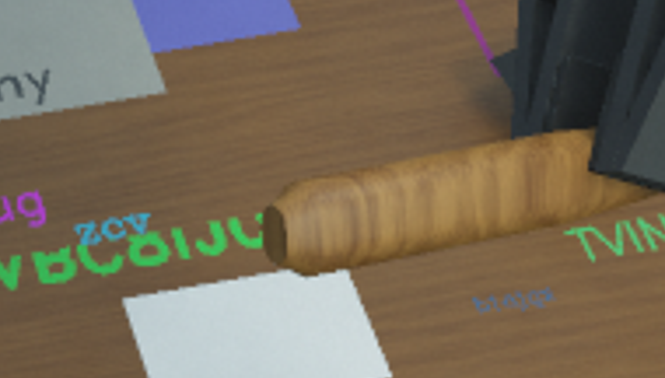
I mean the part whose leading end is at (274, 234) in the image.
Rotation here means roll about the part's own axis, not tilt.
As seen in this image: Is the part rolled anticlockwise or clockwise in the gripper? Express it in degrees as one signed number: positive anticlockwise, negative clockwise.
0

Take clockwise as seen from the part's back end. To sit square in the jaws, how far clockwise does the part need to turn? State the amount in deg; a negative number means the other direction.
0

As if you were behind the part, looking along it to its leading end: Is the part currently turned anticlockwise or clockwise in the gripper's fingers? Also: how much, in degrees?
0 degrees
